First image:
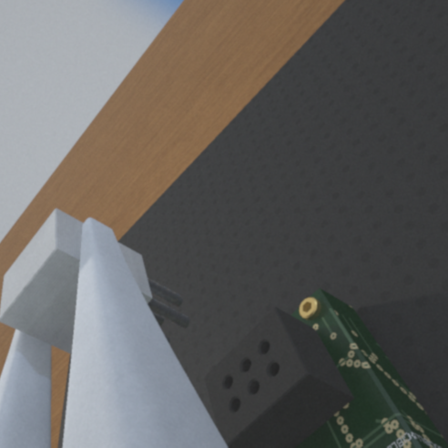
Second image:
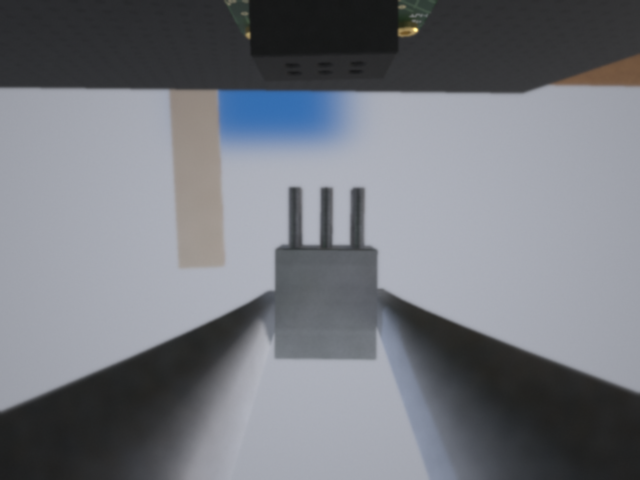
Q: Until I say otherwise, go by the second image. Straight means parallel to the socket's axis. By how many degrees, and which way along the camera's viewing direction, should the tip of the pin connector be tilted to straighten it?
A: 3° toward the camera
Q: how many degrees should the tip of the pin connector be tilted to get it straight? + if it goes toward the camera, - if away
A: +3°
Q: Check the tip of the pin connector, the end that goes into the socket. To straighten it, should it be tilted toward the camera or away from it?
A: Toward the camera
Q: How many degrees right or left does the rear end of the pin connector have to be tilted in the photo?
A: 2° right.
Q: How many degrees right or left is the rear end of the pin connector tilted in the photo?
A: 2° left.
